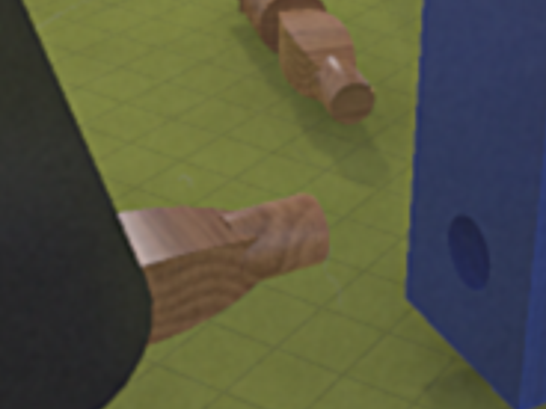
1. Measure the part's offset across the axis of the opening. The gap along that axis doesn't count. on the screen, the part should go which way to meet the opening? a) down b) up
a
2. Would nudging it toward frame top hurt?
Yes
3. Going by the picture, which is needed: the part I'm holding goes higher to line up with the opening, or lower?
lower
